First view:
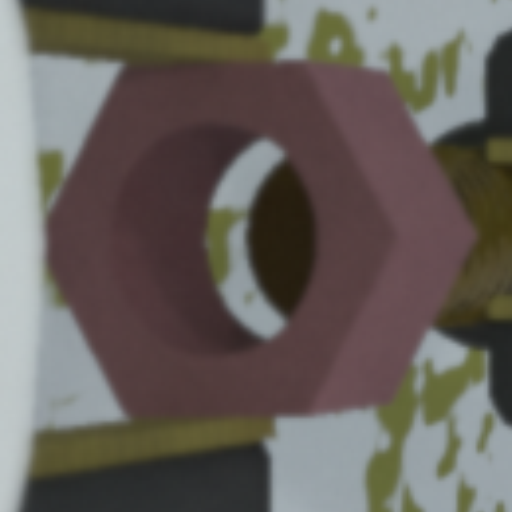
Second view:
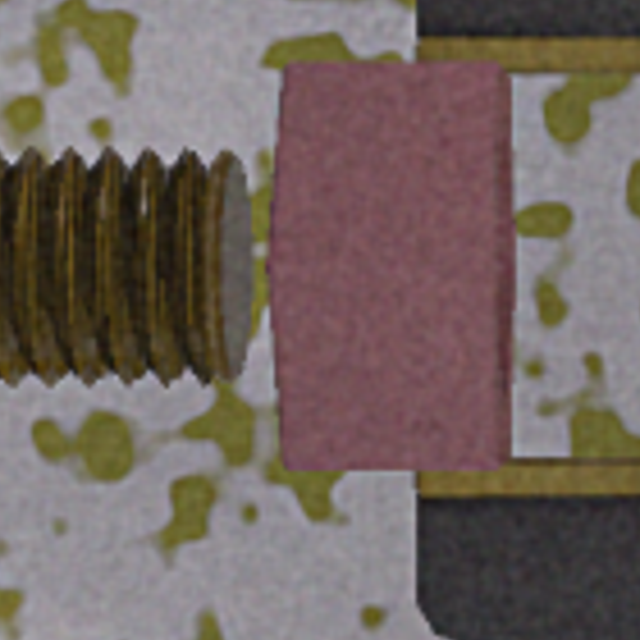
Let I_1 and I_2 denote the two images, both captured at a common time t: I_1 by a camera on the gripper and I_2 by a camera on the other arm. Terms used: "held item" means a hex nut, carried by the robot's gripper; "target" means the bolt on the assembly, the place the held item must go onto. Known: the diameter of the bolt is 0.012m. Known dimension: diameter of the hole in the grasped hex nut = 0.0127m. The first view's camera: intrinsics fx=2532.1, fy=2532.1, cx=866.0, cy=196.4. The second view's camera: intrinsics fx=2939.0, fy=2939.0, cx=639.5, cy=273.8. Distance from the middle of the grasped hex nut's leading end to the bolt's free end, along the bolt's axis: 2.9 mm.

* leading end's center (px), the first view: (304, 238)
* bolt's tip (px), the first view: (328, 237)
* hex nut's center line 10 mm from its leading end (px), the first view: (214, 239)
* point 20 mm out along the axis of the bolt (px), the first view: (141, 240)
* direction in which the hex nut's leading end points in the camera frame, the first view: [0.28, 0.01, 0.96]
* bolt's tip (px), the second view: (237, 267)
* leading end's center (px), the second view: (296, 266)
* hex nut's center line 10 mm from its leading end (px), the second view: (500, 266)
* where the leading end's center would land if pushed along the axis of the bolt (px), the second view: (237, 266)
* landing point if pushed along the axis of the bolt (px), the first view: (328, 237)
